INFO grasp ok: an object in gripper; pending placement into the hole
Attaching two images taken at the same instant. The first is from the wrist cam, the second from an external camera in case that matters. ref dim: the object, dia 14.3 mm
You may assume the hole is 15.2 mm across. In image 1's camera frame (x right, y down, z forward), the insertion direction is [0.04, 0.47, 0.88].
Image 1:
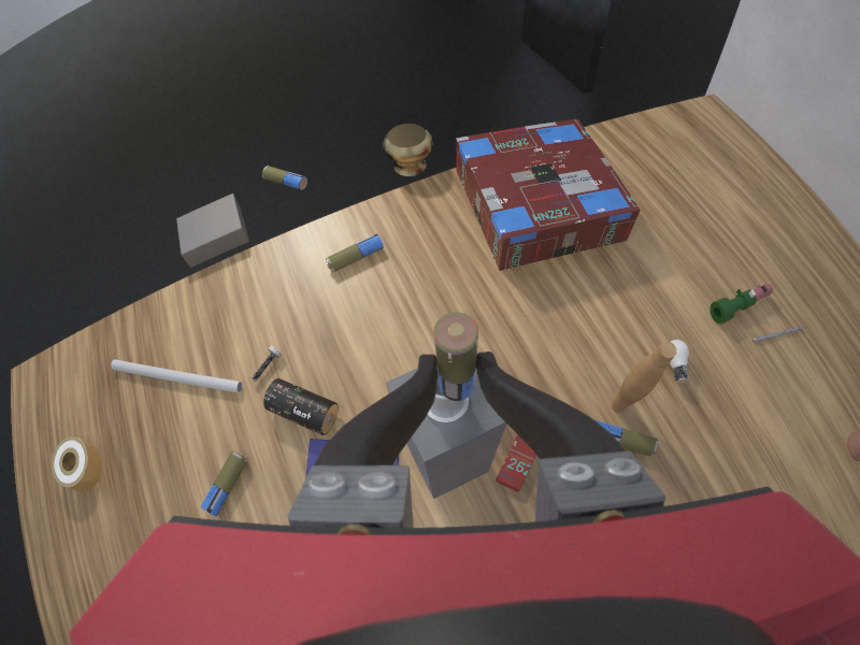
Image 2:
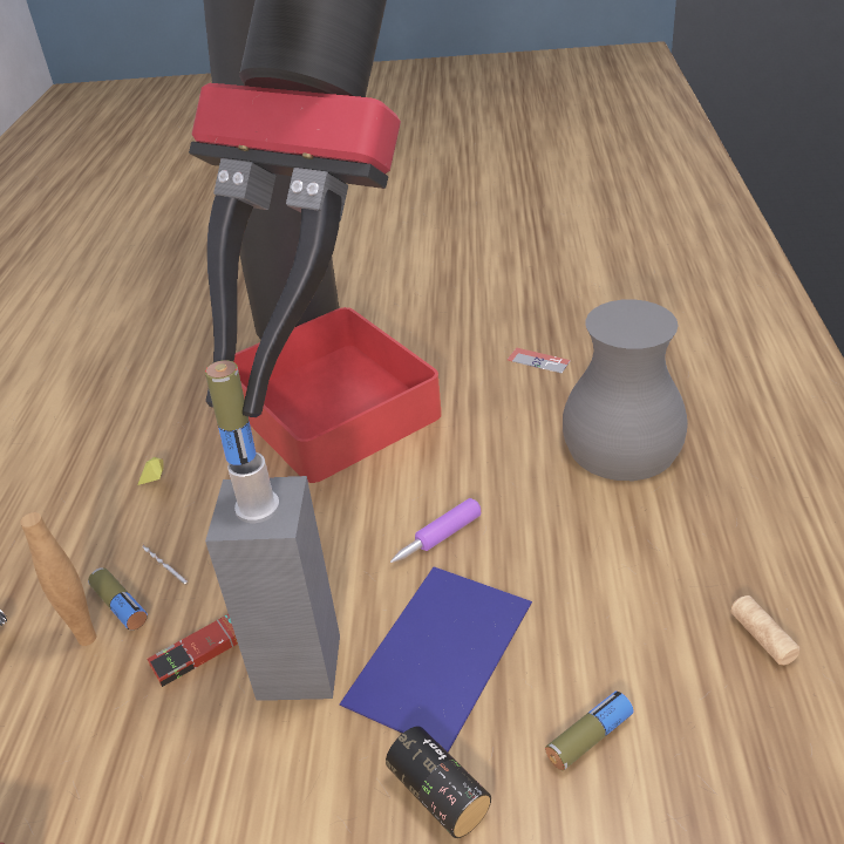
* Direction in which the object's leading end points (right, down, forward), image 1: [0.06, 0.45, 0.89]
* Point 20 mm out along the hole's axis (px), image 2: [237, 430]
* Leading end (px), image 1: [457, 384]
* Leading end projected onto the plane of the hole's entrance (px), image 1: [457, 385]
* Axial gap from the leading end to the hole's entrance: 0.6 mm

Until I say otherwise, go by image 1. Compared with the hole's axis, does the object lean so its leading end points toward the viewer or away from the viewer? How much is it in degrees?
1.2° away
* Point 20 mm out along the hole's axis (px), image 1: [444, 359]
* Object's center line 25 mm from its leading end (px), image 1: [456, 361]
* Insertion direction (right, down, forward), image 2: [0.08, 0.78, 0.62]
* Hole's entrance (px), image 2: [246, 463]

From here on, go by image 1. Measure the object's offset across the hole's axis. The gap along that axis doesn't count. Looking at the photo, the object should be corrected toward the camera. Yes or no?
No
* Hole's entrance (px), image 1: [444, 378]
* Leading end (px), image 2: [241, 455]
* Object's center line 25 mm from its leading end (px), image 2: [231, 413]
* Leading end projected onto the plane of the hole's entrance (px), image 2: [241, 456]

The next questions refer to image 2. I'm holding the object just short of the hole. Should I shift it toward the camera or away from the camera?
I should shift it toward the camera.

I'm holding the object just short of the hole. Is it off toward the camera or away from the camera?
It's off away from the camera.
